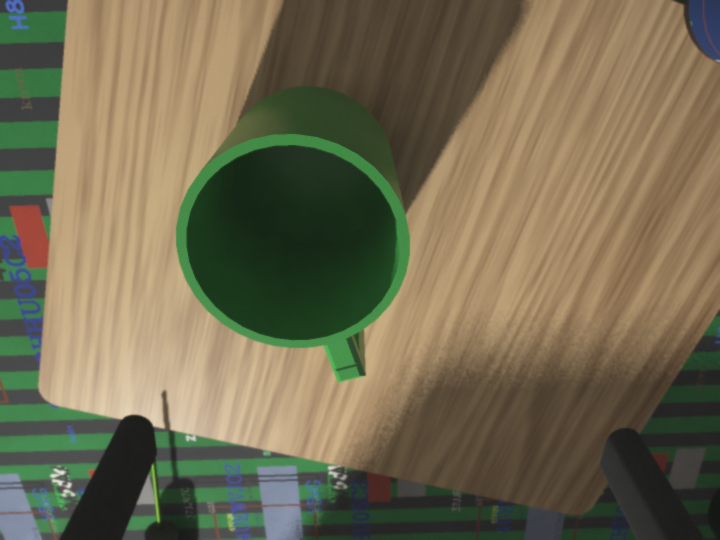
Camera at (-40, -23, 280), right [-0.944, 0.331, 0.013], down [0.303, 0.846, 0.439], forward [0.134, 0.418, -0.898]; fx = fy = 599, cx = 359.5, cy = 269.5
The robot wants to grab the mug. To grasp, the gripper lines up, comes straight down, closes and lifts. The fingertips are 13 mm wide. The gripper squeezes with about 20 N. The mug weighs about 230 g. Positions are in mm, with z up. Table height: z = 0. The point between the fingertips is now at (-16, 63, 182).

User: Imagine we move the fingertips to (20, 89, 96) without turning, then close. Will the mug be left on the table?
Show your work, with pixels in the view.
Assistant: Open fingertips: (167, 353) and (427, 361)
Their height above the table: 96 mm
Way in: clear.
Between the pads: nothing. They close 4 mm short of it.
Answer: Yes.

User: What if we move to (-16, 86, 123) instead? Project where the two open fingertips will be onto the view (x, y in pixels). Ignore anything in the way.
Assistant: (245, 363) and (545, 372)
